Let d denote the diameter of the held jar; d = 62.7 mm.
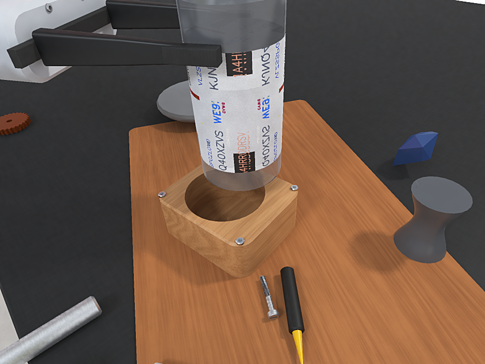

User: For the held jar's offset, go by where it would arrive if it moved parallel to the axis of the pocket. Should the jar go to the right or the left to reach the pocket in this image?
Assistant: The left
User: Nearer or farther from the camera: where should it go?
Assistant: nearer
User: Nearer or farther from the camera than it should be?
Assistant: farther
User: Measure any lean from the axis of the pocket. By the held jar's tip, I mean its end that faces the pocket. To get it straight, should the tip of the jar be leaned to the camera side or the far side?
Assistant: Lean it 2° to the camera side.
